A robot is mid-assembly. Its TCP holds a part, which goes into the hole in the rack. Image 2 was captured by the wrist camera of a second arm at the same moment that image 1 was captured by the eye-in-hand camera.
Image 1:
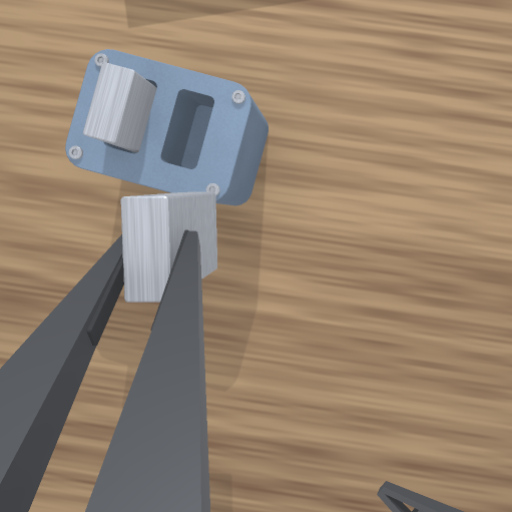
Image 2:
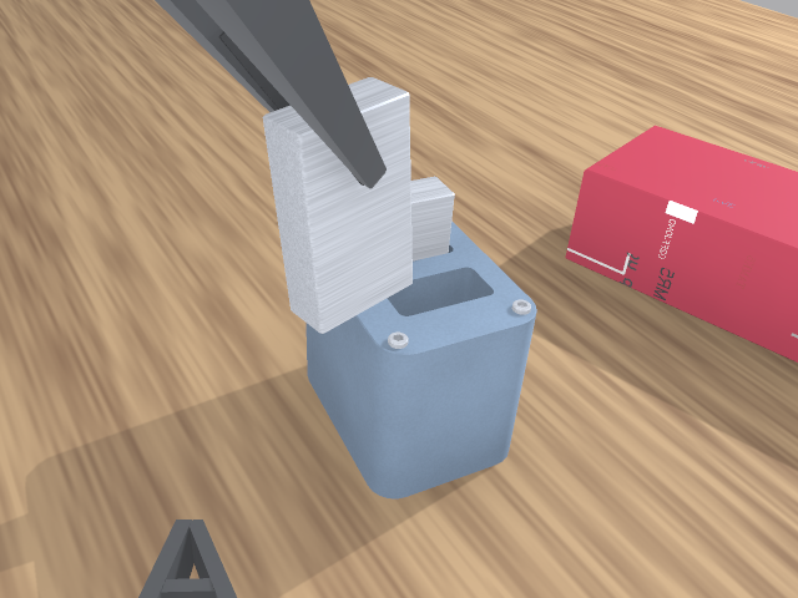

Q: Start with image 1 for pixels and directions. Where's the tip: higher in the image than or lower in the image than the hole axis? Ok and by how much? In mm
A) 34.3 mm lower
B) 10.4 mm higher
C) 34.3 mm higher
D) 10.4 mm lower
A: A
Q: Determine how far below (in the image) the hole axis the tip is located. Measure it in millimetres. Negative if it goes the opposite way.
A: 34.3
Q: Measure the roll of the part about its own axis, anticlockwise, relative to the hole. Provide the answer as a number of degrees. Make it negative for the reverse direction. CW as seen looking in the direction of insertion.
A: 16
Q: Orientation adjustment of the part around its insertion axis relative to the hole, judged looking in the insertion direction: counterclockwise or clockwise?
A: clockwise
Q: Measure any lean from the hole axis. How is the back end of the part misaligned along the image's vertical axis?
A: Tilted down
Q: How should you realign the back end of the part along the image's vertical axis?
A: Tilt it up
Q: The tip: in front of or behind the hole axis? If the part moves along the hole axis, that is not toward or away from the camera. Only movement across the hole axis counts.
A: In front
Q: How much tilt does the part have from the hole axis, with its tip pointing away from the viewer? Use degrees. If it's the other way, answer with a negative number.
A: 0
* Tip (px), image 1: [199, 230]
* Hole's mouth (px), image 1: [187, 129]
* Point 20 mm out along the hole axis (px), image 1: [171, 118]
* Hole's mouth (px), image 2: [438, 290]
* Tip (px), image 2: [353, 296]
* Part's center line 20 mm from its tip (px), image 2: [347, 221]
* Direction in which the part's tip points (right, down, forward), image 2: [0.03, 0.79, 0.61]
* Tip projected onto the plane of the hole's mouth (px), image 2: [351, 367]
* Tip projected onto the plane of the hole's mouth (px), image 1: [214, 229]
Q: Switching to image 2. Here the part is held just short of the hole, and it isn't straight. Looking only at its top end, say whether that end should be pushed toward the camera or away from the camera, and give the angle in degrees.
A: Away from the camera, 2°
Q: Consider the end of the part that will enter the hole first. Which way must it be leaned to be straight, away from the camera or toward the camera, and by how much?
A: Toward the camera, 2°
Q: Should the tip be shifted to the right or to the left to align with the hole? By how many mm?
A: 21.1 mm right
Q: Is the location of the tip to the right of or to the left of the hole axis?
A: Left
